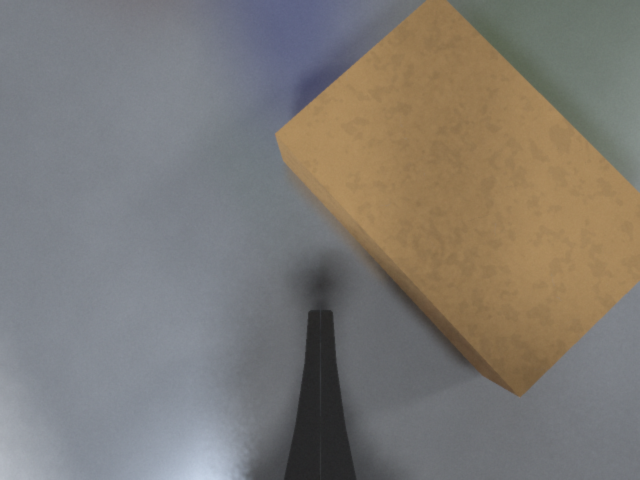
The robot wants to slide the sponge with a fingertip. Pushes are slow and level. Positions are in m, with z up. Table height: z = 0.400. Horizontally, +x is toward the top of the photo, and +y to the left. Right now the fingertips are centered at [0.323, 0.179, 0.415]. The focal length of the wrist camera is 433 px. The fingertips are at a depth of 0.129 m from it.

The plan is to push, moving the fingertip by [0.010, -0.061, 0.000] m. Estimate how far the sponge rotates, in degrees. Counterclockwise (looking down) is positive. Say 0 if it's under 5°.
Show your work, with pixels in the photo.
The push goes from [320, 320] to [525, 288].
In the photo, it goes mostly right.
The center of mass is at [460, 194].
The push's line passes below the center of mass.
Pushing right, below the center of mass, turns it counterclockwise.
Answer: 27

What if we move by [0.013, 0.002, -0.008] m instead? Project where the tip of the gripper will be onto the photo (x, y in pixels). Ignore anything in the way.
[314, 278]
